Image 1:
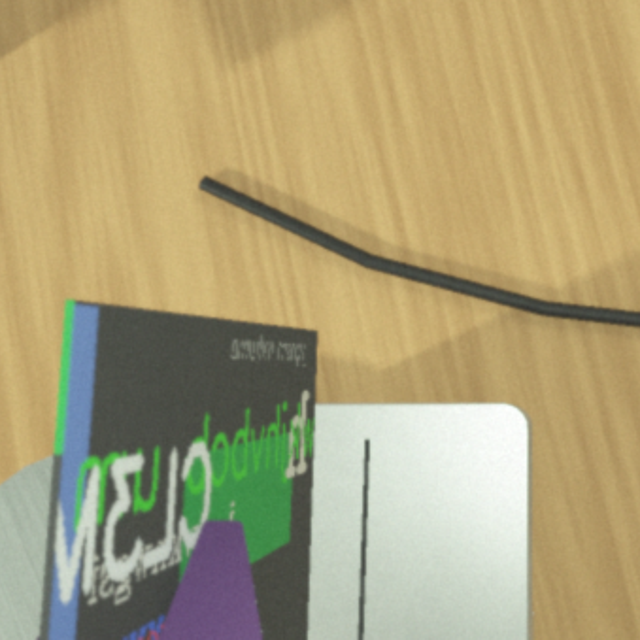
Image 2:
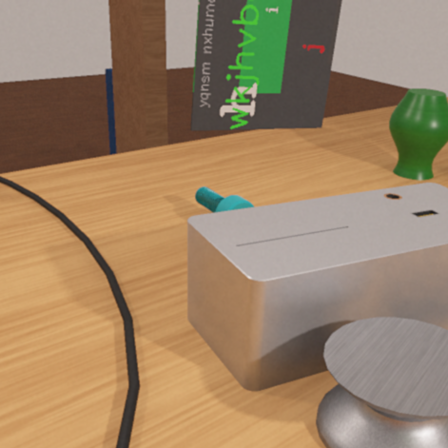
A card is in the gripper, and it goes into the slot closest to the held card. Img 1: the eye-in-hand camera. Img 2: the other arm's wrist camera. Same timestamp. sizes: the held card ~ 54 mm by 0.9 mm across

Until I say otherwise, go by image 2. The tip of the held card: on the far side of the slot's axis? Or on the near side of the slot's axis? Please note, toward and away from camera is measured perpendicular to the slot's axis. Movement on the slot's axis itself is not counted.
near side

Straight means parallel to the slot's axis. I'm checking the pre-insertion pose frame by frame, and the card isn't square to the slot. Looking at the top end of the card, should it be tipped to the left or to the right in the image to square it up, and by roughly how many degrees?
To the left, about 3°

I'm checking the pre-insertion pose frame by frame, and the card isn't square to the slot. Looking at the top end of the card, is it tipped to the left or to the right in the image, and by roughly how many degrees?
To the right, about 3°
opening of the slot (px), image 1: (362, 571)
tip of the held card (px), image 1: (310, 488)
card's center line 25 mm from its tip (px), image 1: (264, 508)
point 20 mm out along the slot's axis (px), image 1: (344, 586)
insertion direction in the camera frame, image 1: [0.03, 0.22, 0.97]
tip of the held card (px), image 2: (259, 129)
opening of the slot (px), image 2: (294, 235)
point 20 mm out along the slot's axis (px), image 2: (298, 190)
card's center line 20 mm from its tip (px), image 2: (266, 72)
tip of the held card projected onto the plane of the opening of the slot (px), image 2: (253, 244)
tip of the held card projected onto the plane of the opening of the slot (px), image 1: (360, 473)

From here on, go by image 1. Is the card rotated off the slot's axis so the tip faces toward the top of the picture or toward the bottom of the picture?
up

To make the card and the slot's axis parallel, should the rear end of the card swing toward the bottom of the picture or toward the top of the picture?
up

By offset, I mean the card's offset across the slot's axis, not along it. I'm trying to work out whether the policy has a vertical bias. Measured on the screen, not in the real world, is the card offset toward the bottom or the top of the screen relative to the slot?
Top

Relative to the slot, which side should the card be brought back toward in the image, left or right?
Right
